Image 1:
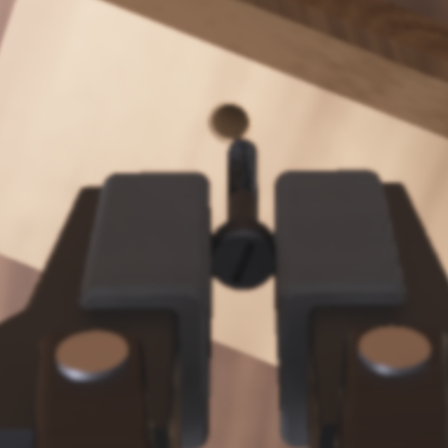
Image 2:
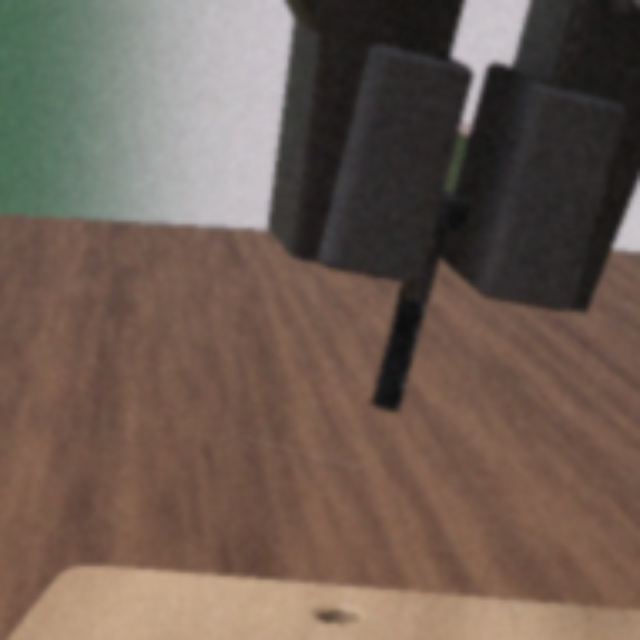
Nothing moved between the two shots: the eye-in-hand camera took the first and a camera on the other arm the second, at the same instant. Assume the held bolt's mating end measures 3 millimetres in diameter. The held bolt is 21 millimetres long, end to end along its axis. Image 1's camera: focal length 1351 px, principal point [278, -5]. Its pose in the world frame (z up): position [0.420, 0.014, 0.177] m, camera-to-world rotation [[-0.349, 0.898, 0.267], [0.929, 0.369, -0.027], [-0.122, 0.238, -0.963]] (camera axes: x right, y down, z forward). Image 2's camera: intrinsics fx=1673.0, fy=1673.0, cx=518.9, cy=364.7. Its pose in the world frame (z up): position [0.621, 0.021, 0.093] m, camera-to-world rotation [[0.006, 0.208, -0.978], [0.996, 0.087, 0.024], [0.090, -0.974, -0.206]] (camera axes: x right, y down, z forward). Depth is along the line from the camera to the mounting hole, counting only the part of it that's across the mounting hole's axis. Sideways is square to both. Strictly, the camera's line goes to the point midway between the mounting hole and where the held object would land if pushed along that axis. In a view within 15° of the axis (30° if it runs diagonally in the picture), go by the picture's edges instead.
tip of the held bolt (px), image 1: [242, 151]
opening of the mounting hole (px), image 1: [230, 122]
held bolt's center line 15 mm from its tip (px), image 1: [242, 228]
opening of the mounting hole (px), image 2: [338, 614]
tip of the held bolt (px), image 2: [384, 406]
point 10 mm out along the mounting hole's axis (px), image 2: [346, 510]
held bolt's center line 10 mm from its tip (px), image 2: [411, 305]
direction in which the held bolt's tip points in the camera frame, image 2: [-0.26, 0.94, 0.24]
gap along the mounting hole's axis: 18.8 mm
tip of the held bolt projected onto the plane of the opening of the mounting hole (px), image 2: [370, 597]
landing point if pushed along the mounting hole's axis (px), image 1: [267, 91]

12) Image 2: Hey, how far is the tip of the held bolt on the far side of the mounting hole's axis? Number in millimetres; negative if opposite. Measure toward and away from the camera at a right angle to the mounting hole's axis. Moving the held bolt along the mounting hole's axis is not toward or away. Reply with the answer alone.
4.9

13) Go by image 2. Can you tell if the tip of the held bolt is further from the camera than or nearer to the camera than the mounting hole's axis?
further

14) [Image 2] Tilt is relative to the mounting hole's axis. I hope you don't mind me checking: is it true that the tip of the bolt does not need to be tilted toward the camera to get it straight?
No

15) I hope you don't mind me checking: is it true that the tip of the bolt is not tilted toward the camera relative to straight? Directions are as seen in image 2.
Yes

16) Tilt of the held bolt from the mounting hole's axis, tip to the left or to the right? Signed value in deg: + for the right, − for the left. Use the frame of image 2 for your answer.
-10
